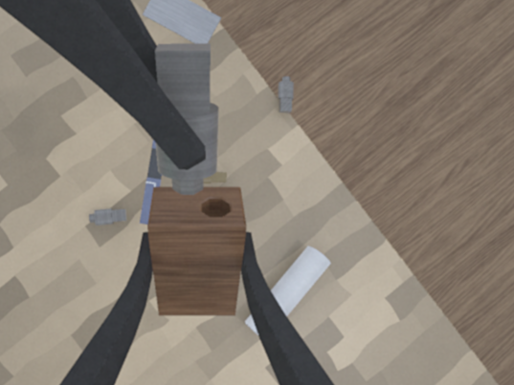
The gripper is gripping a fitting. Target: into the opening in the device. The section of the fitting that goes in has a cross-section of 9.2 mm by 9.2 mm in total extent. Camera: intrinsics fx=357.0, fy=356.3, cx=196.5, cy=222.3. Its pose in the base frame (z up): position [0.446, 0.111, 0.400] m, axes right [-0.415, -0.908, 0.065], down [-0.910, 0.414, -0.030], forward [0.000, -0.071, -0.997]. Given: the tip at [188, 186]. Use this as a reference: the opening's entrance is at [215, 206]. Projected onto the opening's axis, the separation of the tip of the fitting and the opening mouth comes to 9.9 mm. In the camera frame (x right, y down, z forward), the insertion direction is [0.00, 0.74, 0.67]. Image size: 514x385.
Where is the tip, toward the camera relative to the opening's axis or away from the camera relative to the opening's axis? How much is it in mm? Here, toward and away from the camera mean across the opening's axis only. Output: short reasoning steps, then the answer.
Tip at [188, 186], opening at [215, 206]
Gap along the axis ≈ 9.9 mm
Pushed straight in, it lands at [188, 211]
Its miss has a component of 4.8 px toward the camera
Scale that way ≈ 1.98 px/mm
Offset = 4.8 / 1.98 = 2.4 mm
Final answer: toward, 2.4 mm
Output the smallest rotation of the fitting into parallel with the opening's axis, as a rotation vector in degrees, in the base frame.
[-1, -3, 0]
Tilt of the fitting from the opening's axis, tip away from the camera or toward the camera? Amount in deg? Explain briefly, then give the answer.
Tip at [188, 186]
30 mm back along its center line: [184, 86]
If it were straight, that would be at [186, 88]
The difference has a component of 2.5 px away from the camera
At about 1.59 px/mm, that's 2.5 / 1.59 = 1.6 mm
Its tail end leans asin(1.6 / 30) = 3° that way, so its tip points toward the camera
Final answer: toward, 3°
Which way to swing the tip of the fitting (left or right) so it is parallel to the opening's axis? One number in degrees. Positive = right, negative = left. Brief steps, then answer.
Tip at [188, 186]
30 mm back along its center line: [184, 86]
If it were straight, that would be at [186, 88]
The difference has a component of 1.5 px left
At about 4.01 px/mm, that's 1.5 / 4.01 = 0.4 mm
Its tail end leans asin(0.4 / 30) = 1° that way, so its tip points right
Final answer: -1
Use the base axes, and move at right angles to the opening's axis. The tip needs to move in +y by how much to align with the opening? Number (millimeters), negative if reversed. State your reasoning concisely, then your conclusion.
Move right ≈ 8.8 mm, along [-0.43, -0.90, 0.08]
Move away from the camera ≈ 2.4 mm, along [0.61, -0.35, -0.72]
y: 8.8 × -0.9 + 2.4 × -0.35 = -8.8 mm
Final answer: -8.8
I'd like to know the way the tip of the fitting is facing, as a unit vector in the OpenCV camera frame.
[0.01, 0.77, 0.63]
